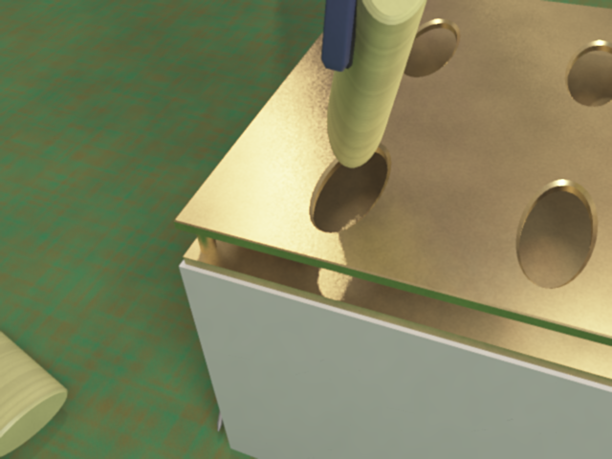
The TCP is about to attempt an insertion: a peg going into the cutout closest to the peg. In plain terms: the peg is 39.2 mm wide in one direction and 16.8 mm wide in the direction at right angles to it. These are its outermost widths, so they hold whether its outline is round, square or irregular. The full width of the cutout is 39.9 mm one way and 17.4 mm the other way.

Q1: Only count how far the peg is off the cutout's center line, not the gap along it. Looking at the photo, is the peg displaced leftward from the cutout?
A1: No

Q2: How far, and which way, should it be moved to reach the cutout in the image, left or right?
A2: 2.2 mm left

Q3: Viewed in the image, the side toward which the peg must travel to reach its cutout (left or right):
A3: Left

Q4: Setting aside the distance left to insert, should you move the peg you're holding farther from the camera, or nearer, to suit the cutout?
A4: Nearer

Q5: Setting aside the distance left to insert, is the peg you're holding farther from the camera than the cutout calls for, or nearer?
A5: Farther

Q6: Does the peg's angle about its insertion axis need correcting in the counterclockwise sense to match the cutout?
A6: No.

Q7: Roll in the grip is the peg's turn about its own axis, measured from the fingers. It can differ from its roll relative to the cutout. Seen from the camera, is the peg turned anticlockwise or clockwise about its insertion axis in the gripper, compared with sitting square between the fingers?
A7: Anticlockwise

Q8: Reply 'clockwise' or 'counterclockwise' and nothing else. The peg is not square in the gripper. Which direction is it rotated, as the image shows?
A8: counterclockwise

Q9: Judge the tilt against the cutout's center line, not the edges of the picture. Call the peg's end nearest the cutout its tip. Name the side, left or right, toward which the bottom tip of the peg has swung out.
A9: left

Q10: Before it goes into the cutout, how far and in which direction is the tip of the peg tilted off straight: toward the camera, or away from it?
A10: 19.7° away from the camera

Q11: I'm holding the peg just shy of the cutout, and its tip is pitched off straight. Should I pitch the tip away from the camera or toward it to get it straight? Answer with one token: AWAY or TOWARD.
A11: TOWARD

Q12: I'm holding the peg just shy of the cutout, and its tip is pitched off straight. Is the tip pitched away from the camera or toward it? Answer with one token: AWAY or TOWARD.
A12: AWAY
